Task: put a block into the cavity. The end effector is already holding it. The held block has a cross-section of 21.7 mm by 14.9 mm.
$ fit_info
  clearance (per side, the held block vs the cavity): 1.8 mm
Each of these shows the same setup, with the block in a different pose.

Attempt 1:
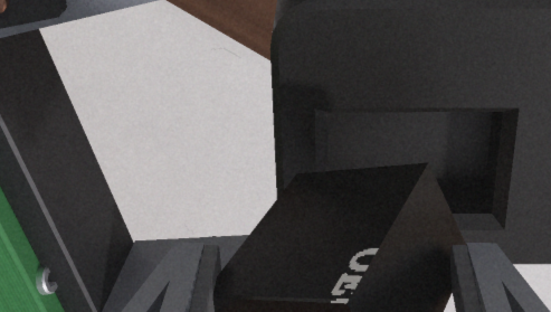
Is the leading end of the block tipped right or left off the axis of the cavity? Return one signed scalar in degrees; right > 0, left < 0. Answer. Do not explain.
27
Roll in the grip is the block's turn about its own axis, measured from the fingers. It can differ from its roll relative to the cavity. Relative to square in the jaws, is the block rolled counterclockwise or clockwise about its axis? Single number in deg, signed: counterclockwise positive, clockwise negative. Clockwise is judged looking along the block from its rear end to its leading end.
27
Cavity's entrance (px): (413, 171)
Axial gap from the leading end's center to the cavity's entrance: 8 mm

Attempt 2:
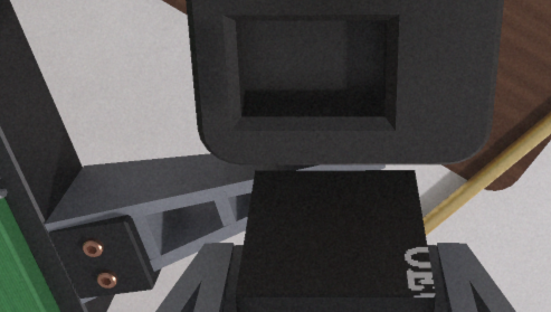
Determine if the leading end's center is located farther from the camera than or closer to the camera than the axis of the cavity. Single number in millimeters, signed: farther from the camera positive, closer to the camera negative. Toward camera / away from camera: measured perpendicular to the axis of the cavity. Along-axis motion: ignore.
7
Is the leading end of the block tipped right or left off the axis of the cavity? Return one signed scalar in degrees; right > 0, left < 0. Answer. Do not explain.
0
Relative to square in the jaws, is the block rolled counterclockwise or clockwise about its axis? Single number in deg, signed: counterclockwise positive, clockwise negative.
0
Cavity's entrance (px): (311, 74)
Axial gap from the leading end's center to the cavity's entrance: 28 mm

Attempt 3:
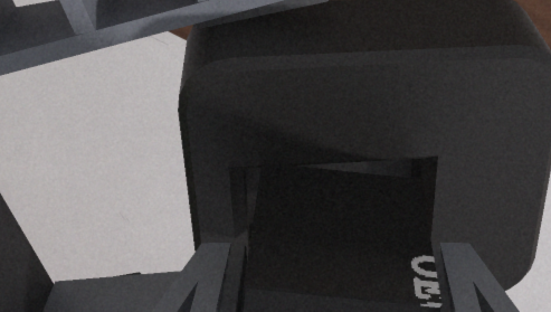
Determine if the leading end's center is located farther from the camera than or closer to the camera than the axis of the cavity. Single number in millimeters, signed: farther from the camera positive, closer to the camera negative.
-3
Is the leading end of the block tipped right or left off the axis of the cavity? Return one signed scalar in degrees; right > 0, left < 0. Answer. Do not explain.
5
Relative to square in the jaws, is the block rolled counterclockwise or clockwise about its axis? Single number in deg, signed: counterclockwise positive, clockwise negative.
-7
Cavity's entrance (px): (334, 221)
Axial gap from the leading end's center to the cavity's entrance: 2 mm

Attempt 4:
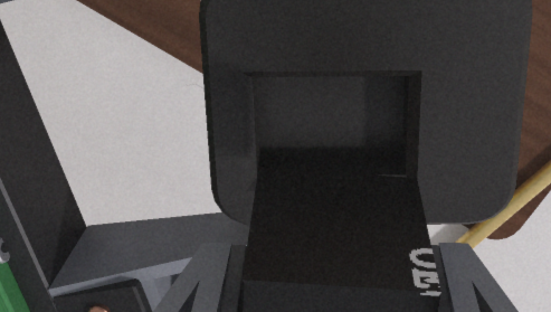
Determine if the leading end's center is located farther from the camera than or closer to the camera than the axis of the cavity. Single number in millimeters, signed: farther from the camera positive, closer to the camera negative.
2
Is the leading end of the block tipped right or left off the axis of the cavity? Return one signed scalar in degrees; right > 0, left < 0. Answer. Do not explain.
0
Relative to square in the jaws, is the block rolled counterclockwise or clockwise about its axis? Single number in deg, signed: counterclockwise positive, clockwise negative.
-5
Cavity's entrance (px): (331, 132)
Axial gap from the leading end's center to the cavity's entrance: 20 mm

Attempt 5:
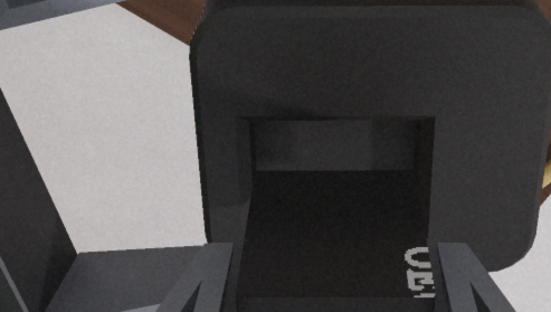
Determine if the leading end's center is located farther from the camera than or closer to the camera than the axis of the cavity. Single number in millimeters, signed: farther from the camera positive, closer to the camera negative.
0
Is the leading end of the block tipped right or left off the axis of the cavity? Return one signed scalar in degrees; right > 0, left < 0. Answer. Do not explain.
0
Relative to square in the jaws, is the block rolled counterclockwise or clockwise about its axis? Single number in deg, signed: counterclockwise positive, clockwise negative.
0
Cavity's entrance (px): (334, 179)
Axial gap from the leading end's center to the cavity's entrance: 8 mm

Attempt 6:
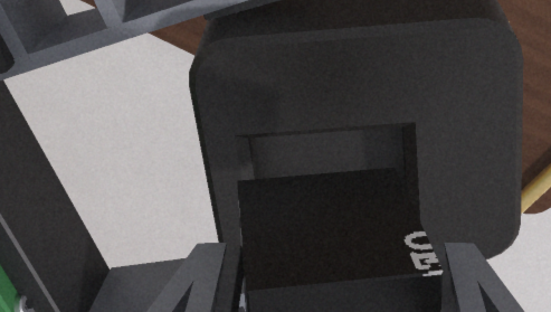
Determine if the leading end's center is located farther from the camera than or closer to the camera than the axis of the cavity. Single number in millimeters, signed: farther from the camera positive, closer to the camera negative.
-7
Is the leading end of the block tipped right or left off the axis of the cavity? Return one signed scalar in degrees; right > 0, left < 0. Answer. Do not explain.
-9
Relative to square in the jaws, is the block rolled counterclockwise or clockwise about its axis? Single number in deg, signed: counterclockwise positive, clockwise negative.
0
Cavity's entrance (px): (330, 186)
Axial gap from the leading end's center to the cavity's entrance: 18 mm

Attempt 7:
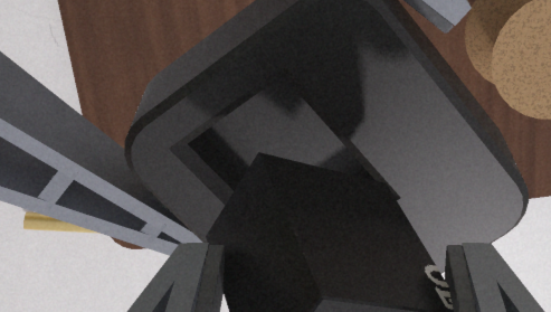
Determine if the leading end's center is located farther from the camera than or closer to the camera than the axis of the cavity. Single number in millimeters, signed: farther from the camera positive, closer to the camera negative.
-1
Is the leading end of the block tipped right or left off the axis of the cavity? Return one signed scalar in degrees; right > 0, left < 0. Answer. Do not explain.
-19
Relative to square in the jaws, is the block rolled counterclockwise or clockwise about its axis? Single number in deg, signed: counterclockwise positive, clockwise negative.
-33
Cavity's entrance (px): (287, 173)
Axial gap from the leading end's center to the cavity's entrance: 10 mm
